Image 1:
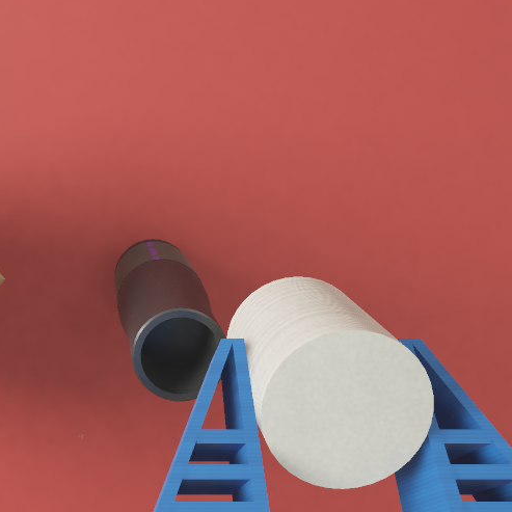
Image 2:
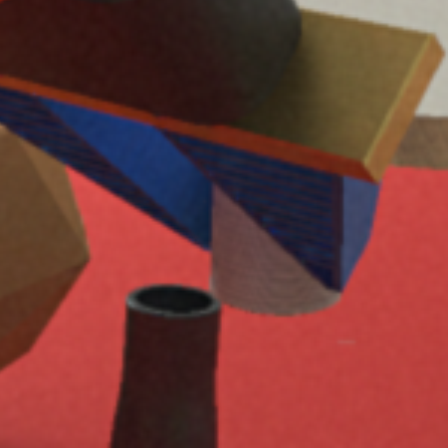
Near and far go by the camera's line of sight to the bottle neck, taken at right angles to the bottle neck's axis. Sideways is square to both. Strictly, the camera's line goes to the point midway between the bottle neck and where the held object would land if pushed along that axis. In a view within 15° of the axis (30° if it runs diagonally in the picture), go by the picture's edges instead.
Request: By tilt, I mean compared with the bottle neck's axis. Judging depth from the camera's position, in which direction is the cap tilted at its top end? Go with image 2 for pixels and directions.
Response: Toward the camera's position
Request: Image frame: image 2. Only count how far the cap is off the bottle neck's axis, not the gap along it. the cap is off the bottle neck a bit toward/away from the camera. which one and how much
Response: toward, 7.7 mm
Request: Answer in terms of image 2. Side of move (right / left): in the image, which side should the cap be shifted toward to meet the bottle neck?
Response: Left
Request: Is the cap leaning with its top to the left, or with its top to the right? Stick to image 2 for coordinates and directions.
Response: Top to the left
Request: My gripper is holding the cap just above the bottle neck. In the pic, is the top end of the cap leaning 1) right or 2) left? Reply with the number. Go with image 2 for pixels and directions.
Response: 2
